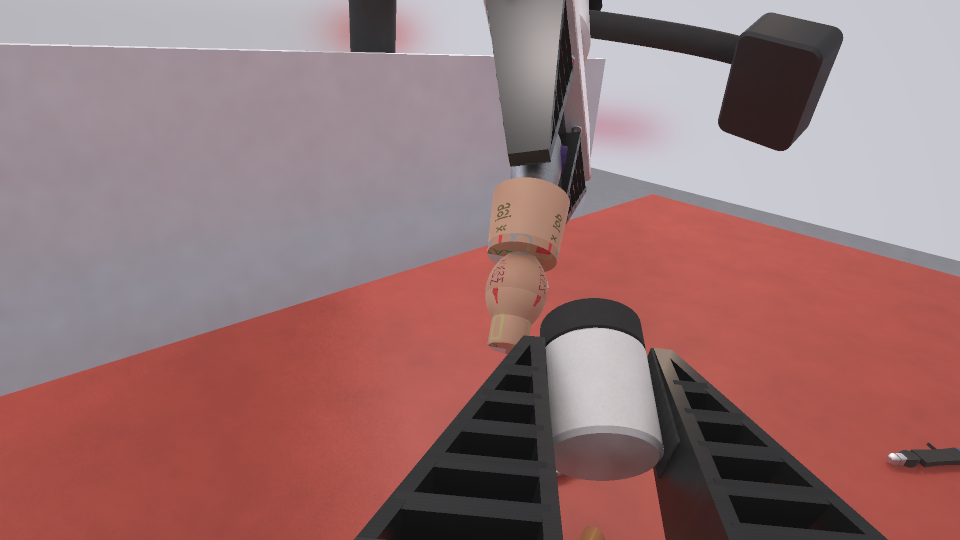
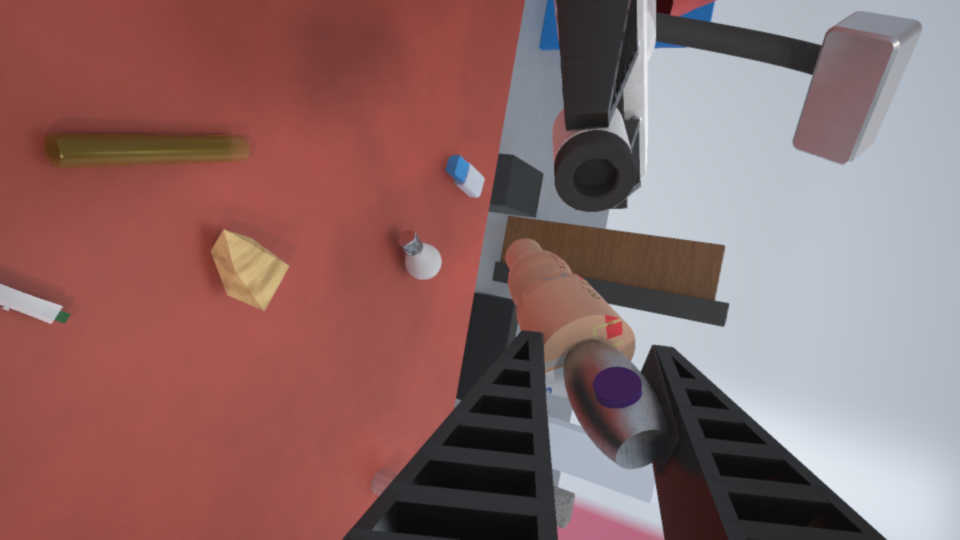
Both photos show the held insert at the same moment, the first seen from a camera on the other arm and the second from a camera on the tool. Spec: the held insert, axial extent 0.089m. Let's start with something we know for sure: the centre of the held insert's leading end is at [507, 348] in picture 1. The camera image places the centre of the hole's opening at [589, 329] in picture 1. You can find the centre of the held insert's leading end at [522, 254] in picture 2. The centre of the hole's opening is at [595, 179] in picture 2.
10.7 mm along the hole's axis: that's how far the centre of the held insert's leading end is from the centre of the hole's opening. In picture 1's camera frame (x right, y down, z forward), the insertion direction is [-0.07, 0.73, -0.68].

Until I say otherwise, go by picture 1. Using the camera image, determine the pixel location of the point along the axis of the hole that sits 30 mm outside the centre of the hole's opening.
[582, 253]

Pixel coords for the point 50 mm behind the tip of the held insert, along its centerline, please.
[528, 217]

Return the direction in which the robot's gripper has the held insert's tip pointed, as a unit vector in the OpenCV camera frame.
[-0.17, 0.90, -0.39]

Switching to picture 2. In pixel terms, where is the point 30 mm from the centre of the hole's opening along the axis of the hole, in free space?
[603, 232]

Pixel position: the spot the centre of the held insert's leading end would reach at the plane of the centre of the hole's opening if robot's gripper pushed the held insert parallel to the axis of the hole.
[523, 235]

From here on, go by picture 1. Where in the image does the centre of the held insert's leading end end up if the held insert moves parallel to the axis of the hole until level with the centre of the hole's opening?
[506, 376]

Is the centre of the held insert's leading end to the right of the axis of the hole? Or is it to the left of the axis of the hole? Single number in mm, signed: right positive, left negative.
-24.6

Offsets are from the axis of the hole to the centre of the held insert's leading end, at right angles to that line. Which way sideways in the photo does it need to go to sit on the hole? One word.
right

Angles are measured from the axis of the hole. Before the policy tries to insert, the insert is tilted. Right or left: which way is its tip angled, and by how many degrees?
Left, 8 degrees

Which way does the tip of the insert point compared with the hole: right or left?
Left

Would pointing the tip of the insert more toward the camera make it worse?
No

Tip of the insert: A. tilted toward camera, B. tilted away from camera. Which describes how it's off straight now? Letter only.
B

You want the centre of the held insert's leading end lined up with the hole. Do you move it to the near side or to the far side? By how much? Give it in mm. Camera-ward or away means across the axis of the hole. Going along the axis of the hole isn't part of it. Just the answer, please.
Near side, 23.7 mm

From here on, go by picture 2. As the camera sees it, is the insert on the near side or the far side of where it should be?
the far side

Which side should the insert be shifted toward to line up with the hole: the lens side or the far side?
the lens side
